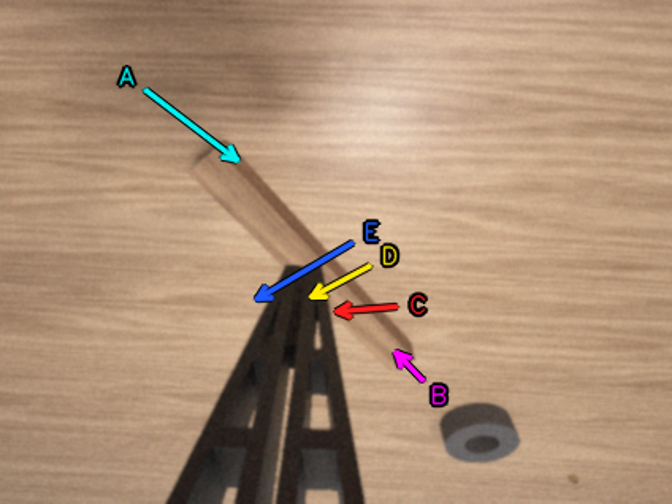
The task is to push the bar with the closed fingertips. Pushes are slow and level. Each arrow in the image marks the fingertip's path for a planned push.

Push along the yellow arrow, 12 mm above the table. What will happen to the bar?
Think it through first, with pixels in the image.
The push goes from (369, 266) to (311, 296).
In the image, it goes mostly left.
The center of mass is at (320, 272).
The push's line passes below the center of mass.
Pushing left, below the center of mass, turns it clockwise.
Answer: It slides, and turns clockwise by about 20° (seen from above).
